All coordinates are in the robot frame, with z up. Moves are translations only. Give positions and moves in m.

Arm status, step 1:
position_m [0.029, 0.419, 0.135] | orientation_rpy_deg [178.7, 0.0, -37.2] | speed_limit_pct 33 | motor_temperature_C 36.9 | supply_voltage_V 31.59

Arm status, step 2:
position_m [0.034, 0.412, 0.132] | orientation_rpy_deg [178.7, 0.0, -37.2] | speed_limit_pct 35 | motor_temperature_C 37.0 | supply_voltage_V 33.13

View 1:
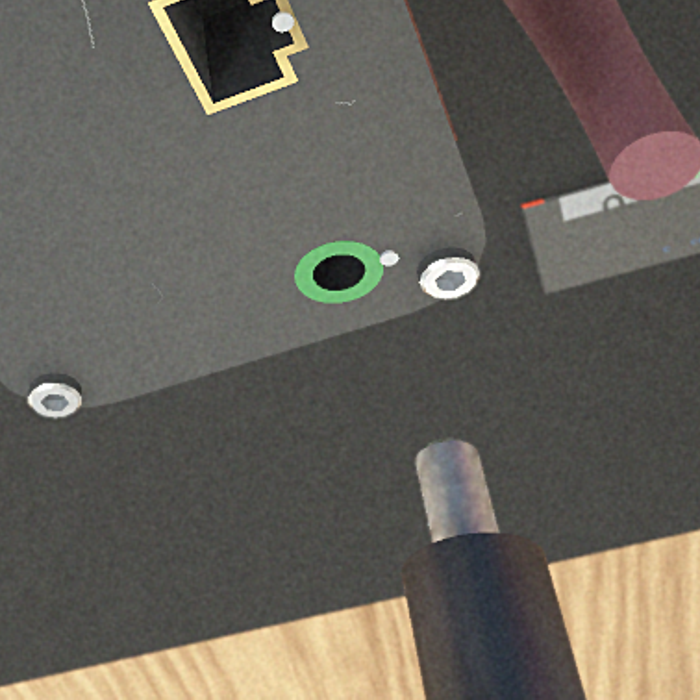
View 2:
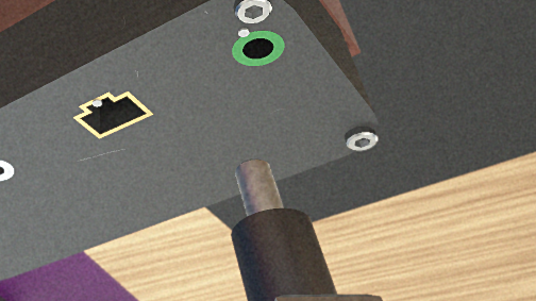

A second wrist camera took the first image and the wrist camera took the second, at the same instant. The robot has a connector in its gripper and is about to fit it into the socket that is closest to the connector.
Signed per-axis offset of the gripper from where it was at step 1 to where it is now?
[0.005, -0.007, -0.003]
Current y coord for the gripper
0.412
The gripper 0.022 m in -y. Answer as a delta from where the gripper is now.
[0.000, -0.022, 0.000]
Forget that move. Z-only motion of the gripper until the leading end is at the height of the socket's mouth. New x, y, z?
[0.034, 0.412, 0.104]
